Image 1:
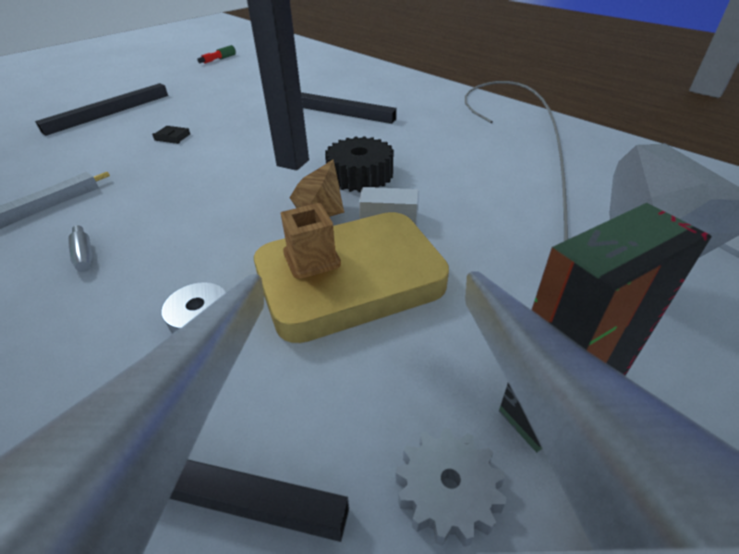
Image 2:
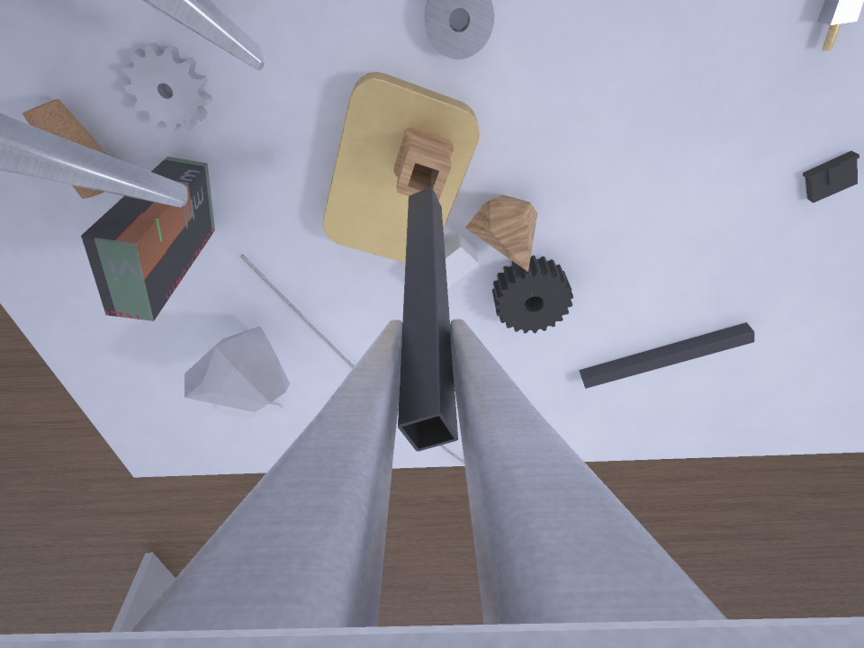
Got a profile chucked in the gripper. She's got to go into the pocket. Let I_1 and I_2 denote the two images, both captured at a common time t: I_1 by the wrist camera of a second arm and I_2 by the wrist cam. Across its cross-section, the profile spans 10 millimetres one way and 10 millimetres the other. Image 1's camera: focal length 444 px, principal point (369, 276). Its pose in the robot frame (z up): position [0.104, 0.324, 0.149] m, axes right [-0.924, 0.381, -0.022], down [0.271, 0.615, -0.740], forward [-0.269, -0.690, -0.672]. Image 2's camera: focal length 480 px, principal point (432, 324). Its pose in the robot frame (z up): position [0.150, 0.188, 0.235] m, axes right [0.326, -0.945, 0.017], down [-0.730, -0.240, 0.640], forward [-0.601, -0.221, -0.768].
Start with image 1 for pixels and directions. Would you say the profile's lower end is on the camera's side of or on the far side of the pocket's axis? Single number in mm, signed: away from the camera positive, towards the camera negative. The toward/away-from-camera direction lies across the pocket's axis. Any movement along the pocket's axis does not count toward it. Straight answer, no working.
-0.5

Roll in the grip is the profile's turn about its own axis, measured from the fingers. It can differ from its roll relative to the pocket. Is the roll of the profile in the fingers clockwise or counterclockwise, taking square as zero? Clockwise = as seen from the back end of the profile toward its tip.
counterclockwise
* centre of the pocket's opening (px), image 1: (306, 218)
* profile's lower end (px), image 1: (293, 162)
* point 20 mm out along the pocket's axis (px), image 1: (300, 178)
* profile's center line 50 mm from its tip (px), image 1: (271, 22)
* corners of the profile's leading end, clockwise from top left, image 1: (275, 166), (289, 155), (310, 159), (297, 170)
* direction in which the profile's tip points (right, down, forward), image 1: [0.02, 0.74, 0.67]
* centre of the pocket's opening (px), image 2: (423, 178)
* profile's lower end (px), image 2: (425, 202)
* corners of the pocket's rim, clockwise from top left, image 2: (415, 162), (439, 170), (431, 193), (407, 186)
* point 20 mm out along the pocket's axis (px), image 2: (423, 198)
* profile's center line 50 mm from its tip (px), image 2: (426, 276)
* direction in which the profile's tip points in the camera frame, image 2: [-0.02, -0.64, 0.77]
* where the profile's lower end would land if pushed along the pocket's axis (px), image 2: (424, 173)
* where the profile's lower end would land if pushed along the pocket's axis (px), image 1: (301, 219)
